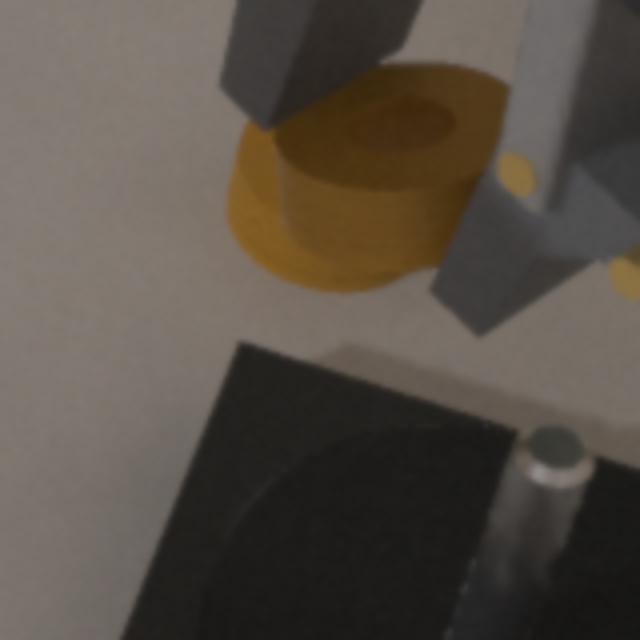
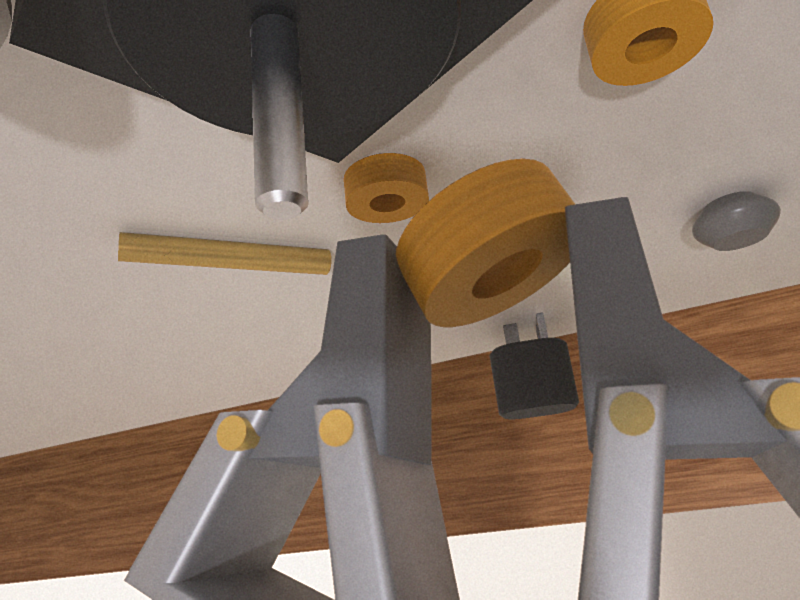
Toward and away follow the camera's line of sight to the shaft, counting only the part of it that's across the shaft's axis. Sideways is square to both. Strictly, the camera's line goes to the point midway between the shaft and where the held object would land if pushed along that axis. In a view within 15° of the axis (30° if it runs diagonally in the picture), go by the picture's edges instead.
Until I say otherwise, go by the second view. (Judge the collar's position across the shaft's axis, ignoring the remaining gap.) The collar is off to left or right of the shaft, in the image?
Right

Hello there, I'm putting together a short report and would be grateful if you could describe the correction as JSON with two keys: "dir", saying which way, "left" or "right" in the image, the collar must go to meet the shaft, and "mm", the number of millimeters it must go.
{"dir": "left", "mm": 29}

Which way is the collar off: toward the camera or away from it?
Toward the camera, 4 mm.

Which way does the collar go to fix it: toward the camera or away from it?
Away from the camera, 4 mm.

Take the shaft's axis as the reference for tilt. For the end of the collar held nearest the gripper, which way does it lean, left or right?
right

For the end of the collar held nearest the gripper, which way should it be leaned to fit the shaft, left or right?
left

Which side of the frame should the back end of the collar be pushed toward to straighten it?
Left

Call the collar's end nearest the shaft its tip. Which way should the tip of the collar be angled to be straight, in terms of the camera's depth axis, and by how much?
Toward the camera, 6°
